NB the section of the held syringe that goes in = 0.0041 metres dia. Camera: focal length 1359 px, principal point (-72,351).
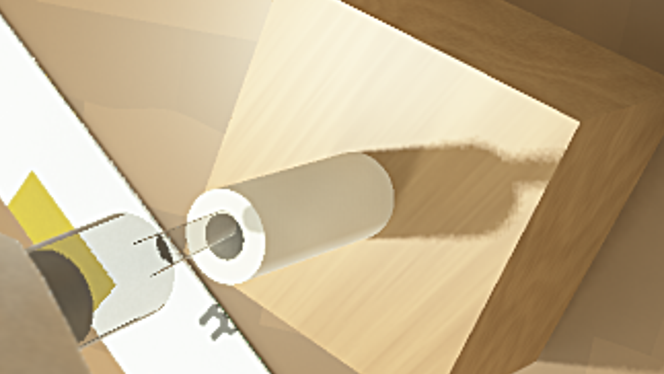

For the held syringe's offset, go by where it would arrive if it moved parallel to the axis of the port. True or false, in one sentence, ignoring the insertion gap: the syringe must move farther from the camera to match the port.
True, it must move farther from the camera.
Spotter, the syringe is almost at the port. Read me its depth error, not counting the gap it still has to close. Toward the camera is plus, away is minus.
+3.0 mm
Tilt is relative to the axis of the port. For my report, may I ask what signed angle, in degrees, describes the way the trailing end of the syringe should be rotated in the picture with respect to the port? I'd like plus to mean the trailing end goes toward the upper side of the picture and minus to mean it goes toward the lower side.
+4°
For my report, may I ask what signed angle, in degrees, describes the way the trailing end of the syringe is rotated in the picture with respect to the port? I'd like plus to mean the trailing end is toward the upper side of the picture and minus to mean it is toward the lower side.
-4°
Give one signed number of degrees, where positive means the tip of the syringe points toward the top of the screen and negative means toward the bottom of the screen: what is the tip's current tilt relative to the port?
4
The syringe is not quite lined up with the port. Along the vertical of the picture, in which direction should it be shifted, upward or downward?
Downward
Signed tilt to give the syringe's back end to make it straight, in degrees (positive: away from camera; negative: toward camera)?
+4°
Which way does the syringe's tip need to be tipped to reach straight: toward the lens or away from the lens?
Toward the lens, by 4°.
